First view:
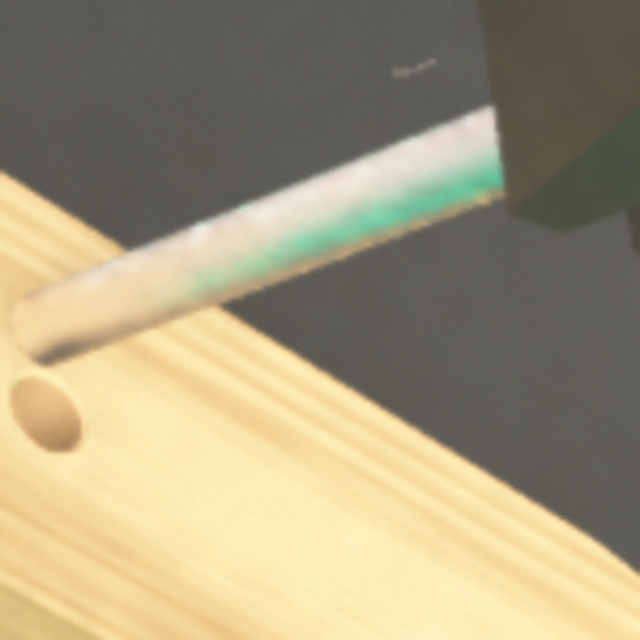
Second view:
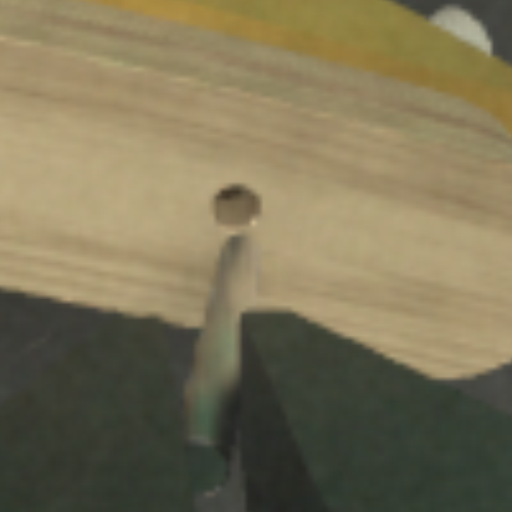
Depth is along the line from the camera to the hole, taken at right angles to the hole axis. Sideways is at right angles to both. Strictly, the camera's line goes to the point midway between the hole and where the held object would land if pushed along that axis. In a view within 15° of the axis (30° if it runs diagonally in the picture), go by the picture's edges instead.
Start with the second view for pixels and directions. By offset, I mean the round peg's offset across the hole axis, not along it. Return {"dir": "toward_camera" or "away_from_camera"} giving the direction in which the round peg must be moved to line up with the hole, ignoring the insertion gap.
{"dir": "toward_camera"}

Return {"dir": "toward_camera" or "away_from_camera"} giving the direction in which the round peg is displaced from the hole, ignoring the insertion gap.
{"dir": "away_from_camera"}

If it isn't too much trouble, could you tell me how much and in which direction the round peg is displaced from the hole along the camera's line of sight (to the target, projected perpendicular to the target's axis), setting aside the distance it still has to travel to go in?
4.8 mm away from the camera

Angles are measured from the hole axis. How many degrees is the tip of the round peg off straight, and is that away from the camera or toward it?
14°, away from the camera

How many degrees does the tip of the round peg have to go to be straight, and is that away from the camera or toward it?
14°, toward the camera

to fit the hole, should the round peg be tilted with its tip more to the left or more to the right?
left

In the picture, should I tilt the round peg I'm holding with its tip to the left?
Yes

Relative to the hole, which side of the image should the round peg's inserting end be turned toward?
Left
